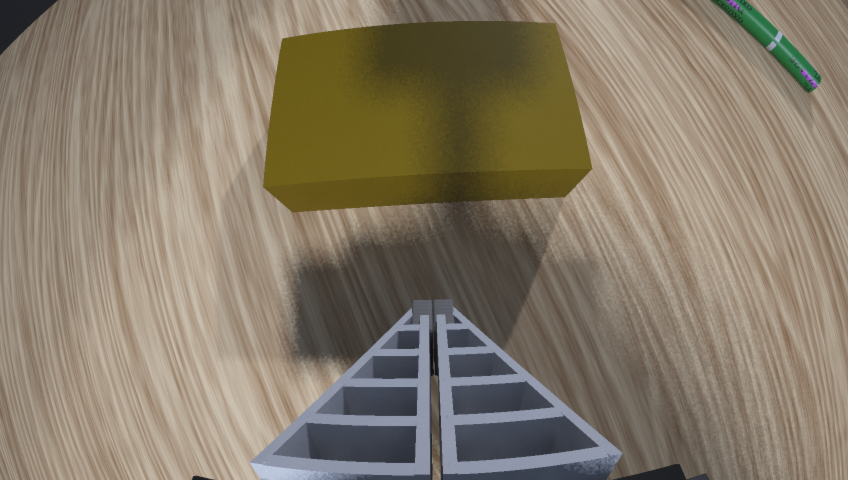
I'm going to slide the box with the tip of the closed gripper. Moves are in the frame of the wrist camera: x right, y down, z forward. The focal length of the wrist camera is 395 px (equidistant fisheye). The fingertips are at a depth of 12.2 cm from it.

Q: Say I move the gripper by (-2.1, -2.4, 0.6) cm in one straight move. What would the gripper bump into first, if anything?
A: Nothing

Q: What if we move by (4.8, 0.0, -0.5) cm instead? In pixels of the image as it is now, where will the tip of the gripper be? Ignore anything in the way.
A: (583, 321)

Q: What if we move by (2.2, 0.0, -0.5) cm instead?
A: (505, 324)

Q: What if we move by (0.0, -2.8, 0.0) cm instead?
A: (433, 234)
